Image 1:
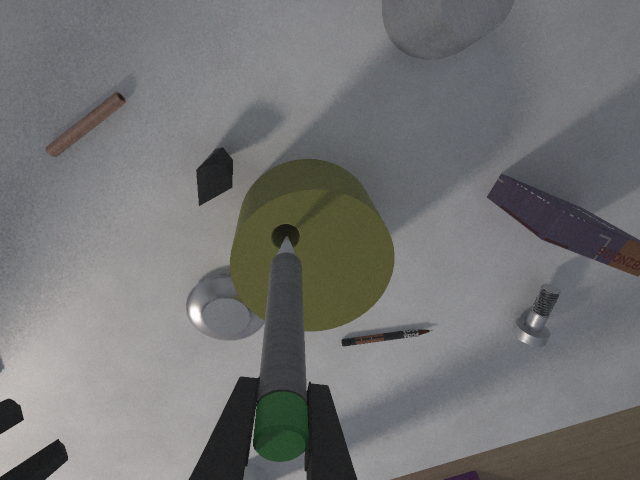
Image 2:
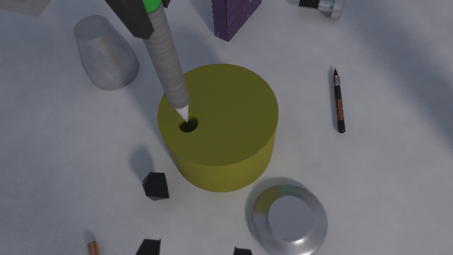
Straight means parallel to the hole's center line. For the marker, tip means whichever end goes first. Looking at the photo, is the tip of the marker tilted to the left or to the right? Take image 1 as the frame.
To the right.
